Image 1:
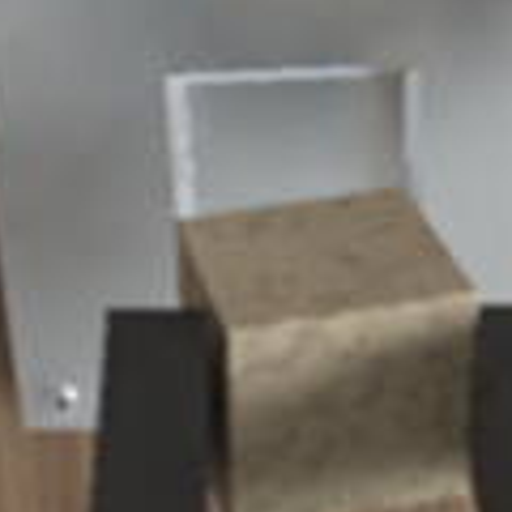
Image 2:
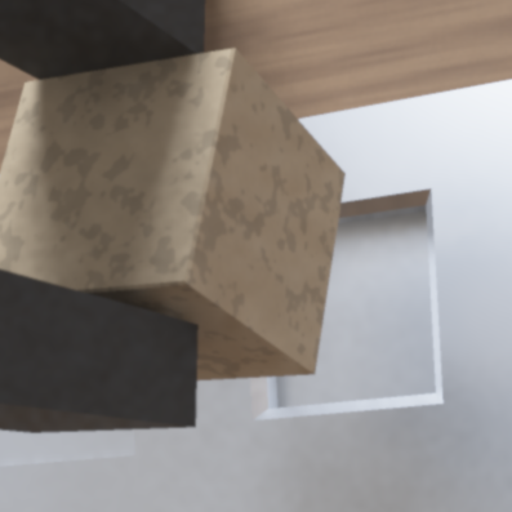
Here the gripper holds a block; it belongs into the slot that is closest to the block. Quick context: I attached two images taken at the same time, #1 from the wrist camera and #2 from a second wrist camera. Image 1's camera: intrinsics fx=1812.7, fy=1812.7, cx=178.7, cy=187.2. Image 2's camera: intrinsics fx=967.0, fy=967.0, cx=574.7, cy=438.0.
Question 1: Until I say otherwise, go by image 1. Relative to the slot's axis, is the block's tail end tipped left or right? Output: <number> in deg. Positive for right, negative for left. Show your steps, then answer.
Leading end at x=290, y=299
20 mm back along its center line: x=344, y=403
If it were straight, that would be at x=291, y=408
The difference has a component of 53.3 px right
At about 9.77 px/mm, that's 53.3 / 9.77 = 5.5 mm
Its tail end leans asin(5.5 / 20) = 16° that way, so its leading end points left
Answer: 16
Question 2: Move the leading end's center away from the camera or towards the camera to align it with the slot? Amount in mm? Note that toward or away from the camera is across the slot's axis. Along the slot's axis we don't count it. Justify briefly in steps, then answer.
Image 1: leading end at x=290, y=299, slot at x=297, y=180
Image 2: leading end at x=235, y=279, slot at x=339, y=307
Let g be the gap along the axis, d the offset away from image 1's camera, and s the offset to the right in image 1
s ≈ -1.1 mm
In image 1 it looks 13.3 mm out along the axis: 0.5 g + 0.86 d = 13.3
In image 2 it looks 12.3 mm out along the axis: 0.51 g - 0.8 d + 0.31 s = 12.3
Solving: g = 25.7 mm, d = 0.6 mm
Answer: towards, 0.6 mm
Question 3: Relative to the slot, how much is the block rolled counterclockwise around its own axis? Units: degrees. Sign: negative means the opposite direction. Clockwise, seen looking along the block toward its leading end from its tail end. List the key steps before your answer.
Across its leading end, its midline runs from x=178, y=316 to x=399, y=282
Matched to the slot, that would run from x=178, y=321 to x=399, y=278
So it's rolled about 3° clockwise
Answer: -3
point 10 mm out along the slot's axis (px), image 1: x=298, y=223
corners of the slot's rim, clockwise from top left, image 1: x=180, y=88, x=406, y=78, x=408, y=268, x=195, y=276
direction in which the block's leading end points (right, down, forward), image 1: [-0.23, -0.48, 0.85]
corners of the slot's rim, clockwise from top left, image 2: x=254, y=227, x=421, y=201, x=431, y=392, x=261, y=408
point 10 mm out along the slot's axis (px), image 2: x=302, y=294
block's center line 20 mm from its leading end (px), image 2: x=117, y=188
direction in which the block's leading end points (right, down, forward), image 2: [0.27, 0.31, 0.91]
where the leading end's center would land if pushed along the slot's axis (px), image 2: x=343, y=314
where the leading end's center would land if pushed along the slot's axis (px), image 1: x=288, y=184
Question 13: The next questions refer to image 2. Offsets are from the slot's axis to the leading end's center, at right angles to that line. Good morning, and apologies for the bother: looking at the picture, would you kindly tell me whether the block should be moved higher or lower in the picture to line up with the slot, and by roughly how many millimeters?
Higher, by 0.8 mm
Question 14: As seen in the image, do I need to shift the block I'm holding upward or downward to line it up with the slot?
upward
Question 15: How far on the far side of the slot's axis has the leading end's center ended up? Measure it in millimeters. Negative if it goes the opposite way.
-0.9
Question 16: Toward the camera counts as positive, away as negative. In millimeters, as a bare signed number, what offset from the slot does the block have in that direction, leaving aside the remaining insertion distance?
0.9
